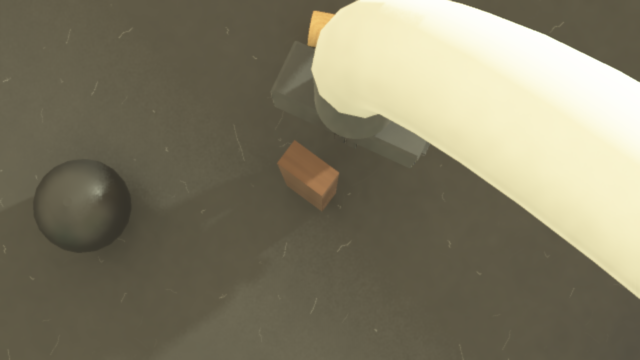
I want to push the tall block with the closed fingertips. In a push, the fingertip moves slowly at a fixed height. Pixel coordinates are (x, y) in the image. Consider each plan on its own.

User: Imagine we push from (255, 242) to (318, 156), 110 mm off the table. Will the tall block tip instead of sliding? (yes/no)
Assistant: yes

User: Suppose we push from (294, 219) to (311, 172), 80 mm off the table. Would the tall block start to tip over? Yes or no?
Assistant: Yes
